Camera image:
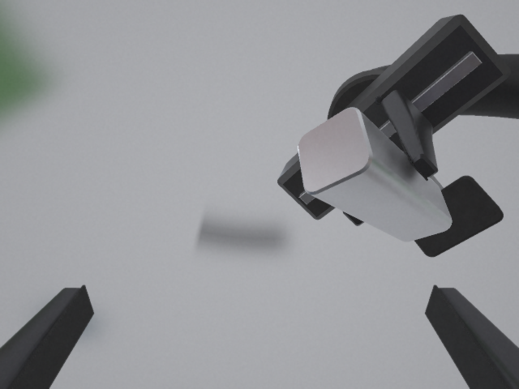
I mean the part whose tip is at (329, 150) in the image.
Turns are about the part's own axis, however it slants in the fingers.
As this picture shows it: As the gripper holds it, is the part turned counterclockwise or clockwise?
clockwise

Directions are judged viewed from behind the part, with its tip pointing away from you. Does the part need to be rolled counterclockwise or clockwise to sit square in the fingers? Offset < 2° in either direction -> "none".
clockwise
